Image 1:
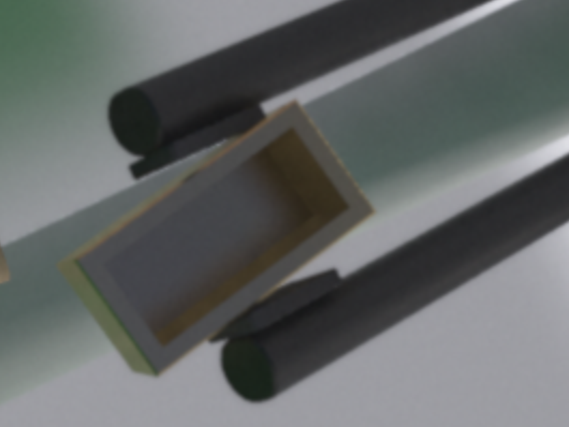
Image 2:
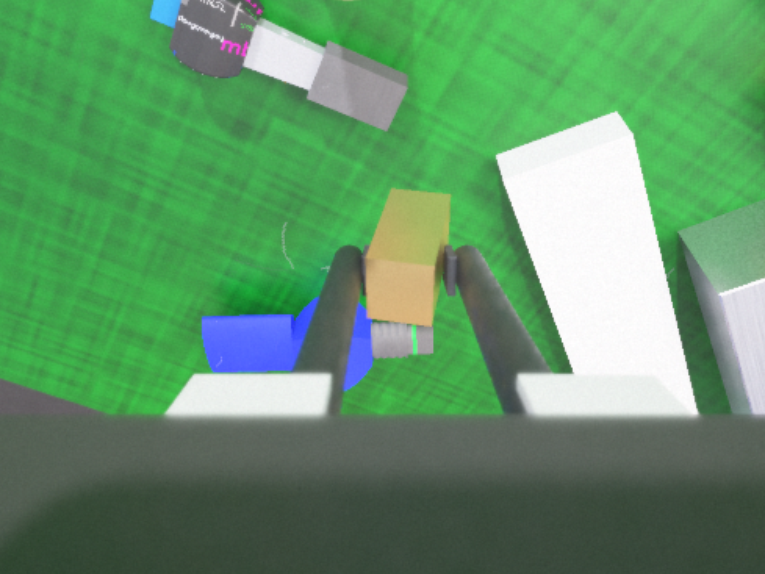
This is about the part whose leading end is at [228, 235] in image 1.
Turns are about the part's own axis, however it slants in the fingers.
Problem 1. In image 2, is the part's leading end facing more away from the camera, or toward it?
Away
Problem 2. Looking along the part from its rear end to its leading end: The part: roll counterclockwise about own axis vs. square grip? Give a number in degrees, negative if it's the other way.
-11
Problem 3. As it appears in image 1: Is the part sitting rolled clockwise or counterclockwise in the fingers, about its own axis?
Counterclockwise
